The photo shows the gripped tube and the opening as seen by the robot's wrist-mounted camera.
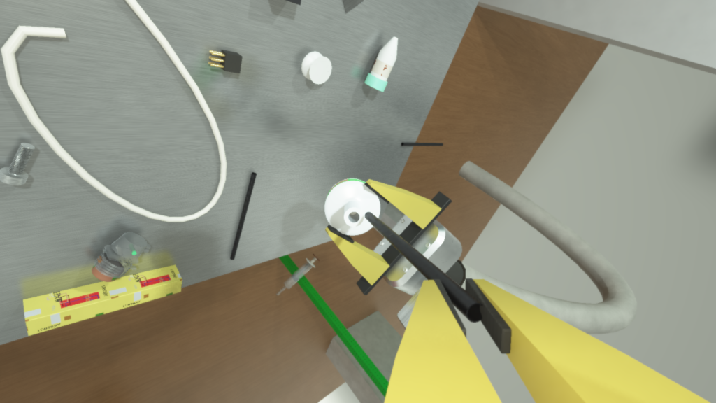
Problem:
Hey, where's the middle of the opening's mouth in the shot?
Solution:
(354, 217)
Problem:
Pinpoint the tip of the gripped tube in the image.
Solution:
(368, 215)
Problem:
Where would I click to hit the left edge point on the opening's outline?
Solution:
(348, 217)
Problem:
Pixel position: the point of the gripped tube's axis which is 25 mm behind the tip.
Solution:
(376, 223)
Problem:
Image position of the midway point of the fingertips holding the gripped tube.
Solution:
(452, 287)
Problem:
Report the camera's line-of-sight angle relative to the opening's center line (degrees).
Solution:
12.8
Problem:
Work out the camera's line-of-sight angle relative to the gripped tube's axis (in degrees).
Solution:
17.5
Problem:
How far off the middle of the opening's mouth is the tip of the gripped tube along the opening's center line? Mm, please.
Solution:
Can't tell exactly from nearly end-on: about 0 to 14 mm. A look from the side would help.
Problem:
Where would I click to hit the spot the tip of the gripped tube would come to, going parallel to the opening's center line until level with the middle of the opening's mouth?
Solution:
(368, 215)
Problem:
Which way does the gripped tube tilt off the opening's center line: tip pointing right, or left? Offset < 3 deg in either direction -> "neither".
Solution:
left
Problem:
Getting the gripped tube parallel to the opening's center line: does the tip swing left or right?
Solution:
right
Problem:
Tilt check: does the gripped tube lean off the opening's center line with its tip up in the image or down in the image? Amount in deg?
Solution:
0.5 deg down
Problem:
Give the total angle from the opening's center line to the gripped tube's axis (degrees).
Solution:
8.2
